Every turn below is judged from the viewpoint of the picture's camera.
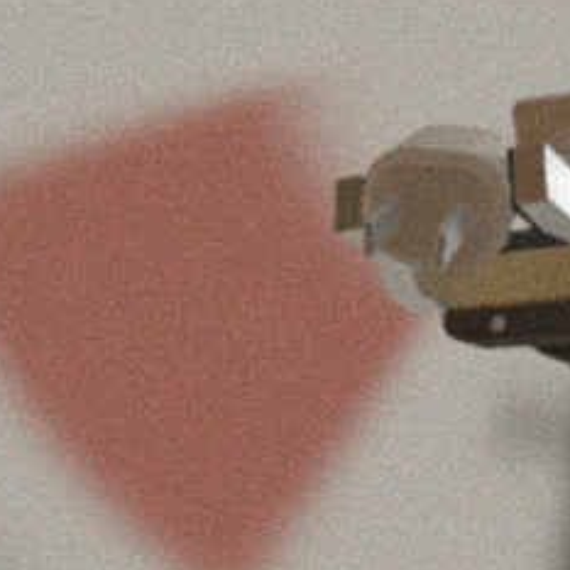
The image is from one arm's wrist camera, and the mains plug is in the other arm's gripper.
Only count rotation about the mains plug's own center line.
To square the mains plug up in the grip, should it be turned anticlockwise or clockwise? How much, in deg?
Anticlockwise, 18°
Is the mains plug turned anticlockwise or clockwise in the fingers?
Clockwise
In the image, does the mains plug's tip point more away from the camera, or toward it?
Toward
